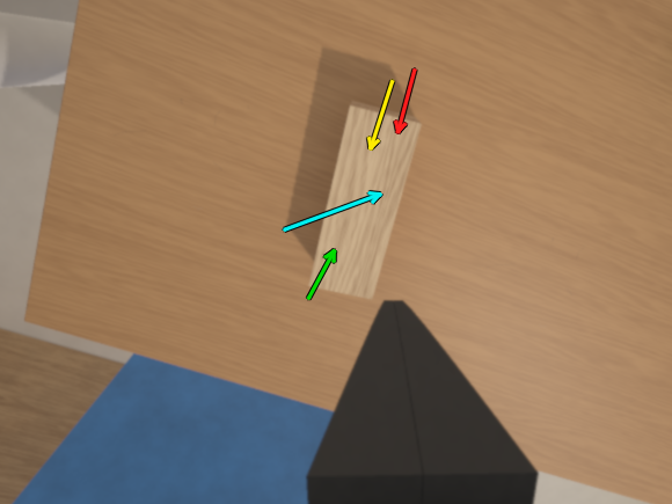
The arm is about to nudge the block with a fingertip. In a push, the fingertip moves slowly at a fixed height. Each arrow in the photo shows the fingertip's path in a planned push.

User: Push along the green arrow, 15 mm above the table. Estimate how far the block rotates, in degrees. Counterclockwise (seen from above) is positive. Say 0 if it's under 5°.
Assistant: 0
